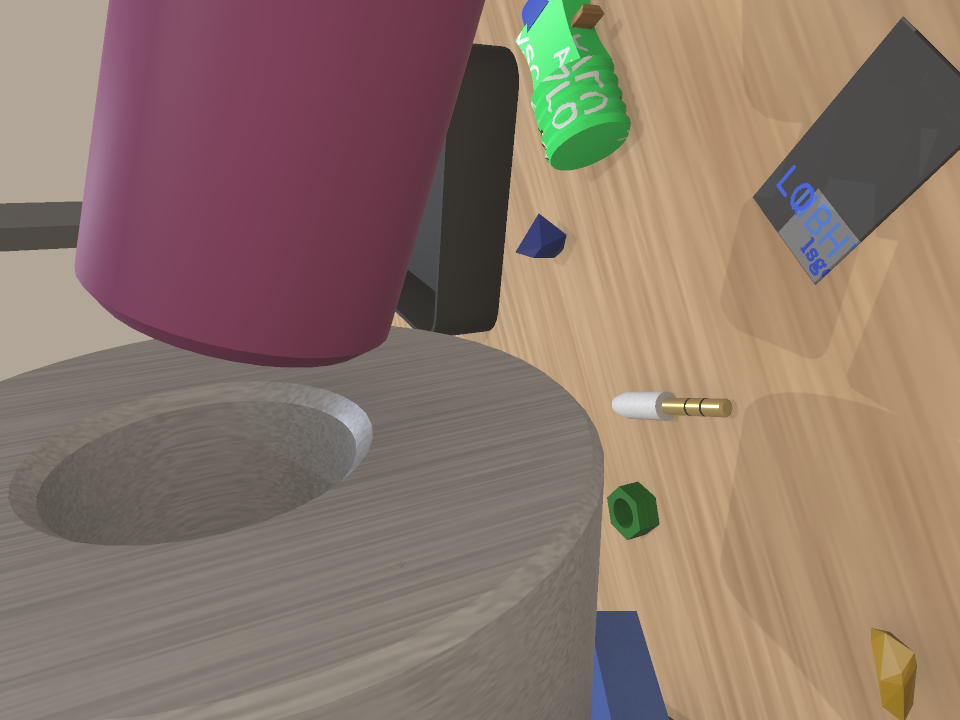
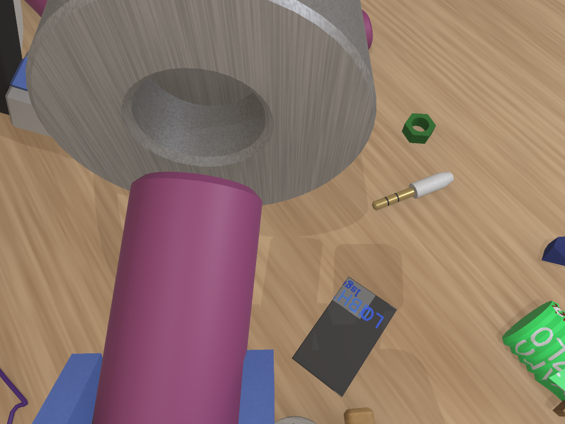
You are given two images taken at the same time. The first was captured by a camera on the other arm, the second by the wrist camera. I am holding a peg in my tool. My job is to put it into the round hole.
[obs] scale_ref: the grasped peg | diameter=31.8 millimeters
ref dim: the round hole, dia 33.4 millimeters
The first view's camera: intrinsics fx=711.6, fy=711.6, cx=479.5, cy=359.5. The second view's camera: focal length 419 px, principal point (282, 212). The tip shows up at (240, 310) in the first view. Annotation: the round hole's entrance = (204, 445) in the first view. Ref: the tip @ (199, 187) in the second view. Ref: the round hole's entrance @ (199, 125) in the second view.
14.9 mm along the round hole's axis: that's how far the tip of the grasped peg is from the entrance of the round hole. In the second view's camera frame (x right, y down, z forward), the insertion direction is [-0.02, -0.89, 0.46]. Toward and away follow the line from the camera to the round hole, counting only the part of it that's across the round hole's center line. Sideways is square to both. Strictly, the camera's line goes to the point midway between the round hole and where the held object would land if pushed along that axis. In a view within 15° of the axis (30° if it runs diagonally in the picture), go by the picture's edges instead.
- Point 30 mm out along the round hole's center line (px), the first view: (157, 169)
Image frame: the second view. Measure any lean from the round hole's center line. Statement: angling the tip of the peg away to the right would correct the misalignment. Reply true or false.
false
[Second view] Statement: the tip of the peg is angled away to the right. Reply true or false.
true
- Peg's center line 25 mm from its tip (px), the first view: (291, 71)
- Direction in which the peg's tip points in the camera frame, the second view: [0.09, -0.98, 0.18]
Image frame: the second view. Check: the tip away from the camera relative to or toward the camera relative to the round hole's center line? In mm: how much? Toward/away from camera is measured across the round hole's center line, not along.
Away, 6 mm
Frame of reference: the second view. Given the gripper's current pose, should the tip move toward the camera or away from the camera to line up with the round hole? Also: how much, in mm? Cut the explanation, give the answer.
Toward, 6 mm
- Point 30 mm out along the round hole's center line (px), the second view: (190, 233)
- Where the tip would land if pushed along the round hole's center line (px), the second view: (203, 139)
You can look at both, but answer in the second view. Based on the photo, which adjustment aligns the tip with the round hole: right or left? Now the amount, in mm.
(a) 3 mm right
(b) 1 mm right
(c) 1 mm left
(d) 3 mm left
c
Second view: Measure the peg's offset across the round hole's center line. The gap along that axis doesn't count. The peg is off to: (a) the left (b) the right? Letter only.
b
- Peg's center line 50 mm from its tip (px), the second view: (171, 402)
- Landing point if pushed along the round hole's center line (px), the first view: (257, 434)
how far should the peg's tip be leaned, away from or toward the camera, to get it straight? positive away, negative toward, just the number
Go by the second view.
+18°
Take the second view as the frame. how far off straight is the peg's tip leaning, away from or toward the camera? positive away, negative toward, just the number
-18°
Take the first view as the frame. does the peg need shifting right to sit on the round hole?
no
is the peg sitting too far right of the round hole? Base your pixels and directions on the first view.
yes
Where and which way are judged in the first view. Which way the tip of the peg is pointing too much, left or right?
It points too much to the left.
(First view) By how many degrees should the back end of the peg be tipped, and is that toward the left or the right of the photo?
18°, toward the left.
